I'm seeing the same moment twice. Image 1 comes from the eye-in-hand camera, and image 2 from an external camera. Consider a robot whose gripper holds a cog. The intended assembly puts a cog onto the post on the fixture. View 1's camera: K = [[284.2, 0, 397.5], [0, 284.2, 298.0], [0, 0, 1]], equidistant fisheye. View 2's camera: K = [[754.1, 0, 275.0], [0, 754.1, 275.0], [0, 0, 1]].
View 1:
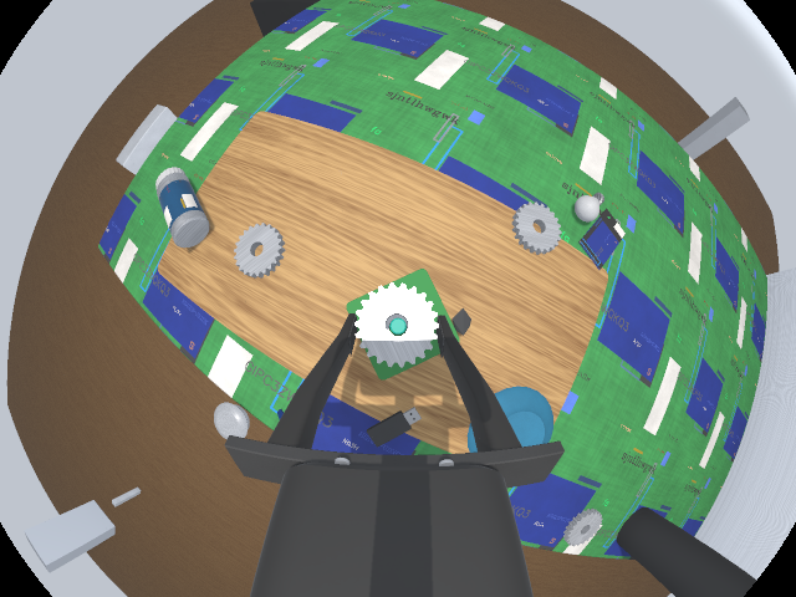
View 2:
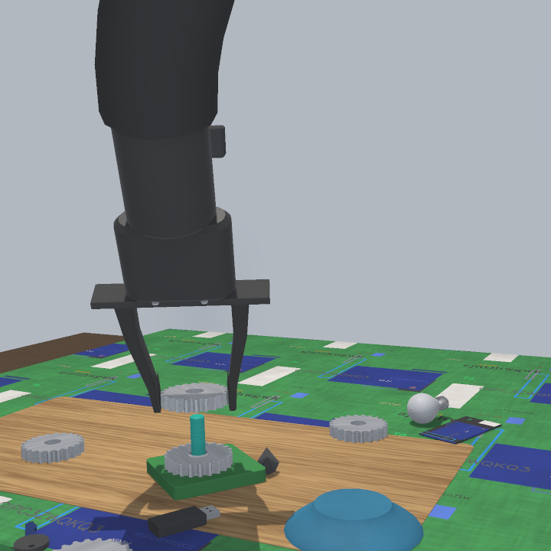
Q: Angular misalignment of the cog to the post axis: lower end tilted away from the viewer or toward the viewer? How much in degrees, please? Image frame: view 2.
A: 0 deg
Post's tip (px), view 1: (398, 326)
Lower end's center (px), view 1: (396, 325)
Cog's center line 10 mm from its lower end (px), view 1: (396, 325)
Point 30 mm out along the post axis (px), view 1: (398, 324)
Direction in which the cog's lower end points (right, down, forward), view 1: [0.00, 0.13, 0.99]
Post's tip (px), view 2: (197, 415)
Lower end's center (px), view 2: (195, 403)
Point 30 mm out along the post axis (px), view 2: (195, 378)
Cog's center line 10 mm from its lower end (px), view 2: (194, 391)
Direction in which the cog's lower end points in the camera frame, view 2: [0.03, 0.99, 0.10]
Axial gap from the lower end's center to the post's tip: 9.9 mm
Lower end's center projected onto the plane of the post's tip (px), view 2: (195, 415)
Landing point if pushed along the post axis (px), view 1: (396, 326)
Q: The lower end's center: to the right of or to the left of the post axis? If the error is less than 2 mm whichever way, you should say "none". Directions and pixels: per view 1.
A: none
